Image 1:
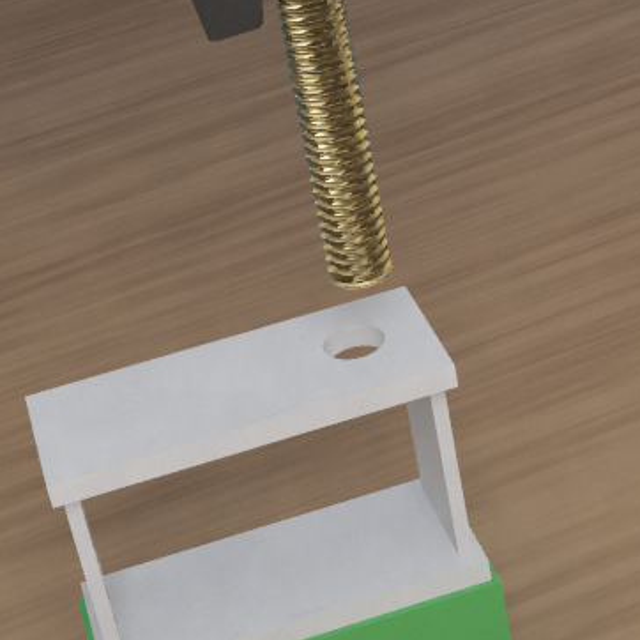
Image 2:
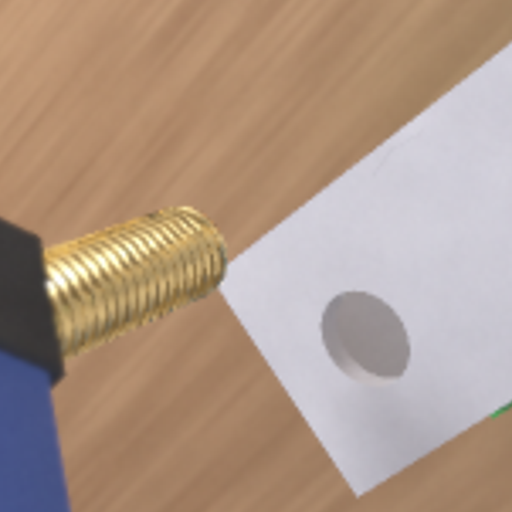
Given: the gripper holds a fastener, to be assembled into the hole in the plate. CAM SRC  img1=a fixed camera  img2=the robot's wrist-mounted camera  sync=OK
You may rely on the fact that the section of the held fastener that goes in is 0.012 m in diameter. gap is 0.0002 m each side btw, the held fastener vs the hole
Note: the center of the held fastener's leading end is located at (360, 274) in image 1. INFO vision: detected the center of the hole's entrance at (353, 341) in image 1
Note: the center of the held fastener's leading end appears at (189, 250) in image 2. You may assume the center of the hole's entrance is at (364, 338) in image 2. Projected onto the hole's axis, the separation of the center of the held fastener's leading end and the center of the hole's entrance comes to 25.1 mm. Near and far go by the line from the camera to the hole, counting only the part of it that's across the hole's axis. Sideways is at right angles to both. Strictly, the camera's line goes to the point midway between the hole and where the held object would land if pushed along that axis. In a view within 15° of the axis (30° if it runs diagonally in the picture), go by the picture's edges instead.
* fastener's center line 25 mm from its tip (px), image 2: (84, 292)
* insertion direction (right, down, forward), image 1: [0.17, 0.87, 0.47]
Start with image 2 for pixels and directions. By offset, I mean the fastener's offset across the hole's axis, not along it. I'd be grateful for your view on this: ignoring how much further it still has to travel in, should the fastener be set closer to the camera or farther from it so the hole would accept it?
closer
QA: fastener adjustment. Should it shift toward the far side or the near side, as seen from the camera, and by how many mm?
Near side, 4.6 mm
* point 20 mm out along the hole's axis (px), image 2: (298, 369)
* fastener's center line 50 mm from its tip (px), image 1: (314, 21)
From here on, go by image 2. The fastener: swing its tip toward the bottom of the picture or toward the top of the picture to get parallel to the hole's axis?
down
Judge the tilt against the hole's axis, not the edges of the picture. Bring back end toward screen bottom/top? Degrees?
Toward screen top, 2.4°
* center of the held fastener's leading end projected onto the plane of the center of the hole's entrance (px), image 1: (382, 386)
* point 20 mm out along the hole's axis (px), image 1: (336, 255)
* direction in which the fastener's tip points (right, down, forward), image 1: [0.17, 0.89, 0.43]
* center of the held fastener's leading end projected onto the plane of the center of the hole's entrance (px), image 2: (277, 223)
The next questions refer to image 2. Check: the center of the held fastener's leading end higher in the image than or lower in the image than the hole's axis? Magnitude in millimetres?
higher, 17.6 mm
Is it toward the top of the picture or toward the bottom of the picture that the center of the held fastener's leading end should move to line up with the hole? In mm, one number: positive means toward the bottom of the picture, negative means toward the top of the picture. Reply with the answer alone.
17.6
